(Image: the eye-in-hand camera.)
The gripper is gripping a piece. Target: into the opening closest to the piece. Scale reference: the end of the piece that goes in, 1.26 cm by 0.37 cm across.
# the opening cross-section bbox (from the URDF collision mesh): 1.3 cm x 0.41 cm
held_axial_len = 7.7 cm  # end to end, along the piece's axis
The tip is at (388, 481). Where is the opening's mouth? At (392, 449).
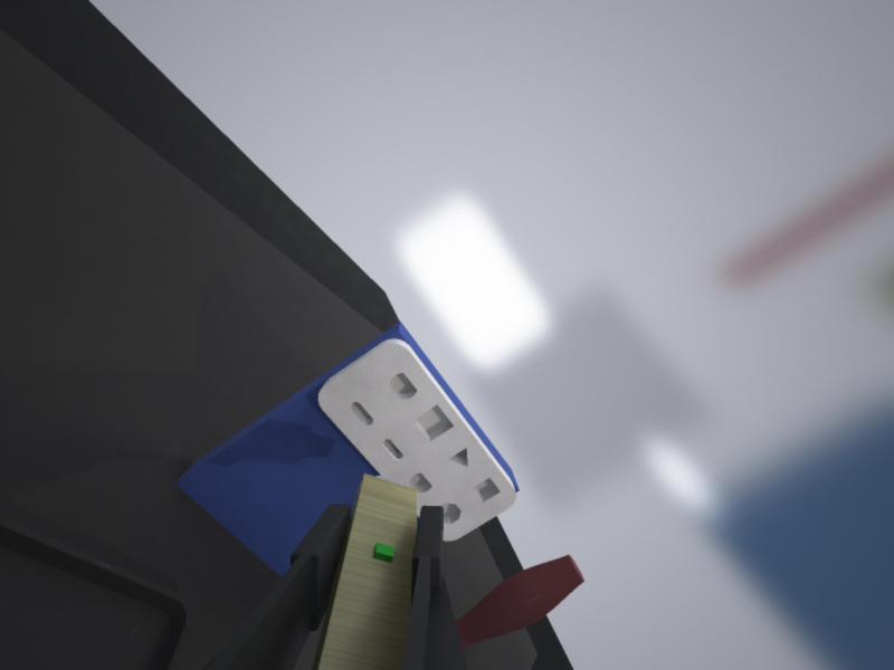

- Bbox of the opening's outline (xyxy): [383, 439, 402, 459]
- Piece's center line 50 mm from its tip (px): (373, 591)
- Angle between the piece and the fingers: 17.5°
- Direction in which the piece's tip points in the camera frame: [-0.07, -0.26, 0.96]
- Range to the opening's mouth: 19.2 cm
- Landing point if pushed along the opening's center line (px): (392, 446)
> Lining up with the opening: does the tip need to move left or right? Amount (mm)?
Right, 0.3 mm
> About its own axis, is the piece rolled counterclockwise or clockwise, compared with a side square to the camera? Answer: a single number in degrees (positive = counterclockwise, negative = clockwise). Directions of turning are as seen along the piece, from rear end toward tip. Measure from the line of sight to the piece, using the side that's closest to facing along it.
-14.2
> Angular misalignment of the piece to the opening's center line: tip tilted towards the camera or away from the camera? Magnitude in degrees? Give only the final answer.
Away, 0.9°
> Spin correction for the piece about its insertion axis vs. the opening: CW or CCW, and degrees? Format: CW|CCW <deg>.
CW 32.7
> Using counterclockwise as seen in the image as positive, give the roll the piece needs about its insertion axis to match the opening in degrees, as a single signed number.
-32.7
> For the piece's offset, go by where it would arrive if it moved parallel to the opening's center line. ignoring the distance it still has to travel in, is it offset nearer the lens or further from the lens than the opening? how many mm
nearer the lens, 1.6 mm
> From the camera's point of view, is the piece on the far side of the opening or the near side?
The near side
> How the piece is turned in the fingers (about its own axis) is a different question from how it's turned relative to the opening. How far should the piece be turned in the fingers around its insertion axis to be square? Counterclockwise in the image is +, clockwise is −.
22.3°
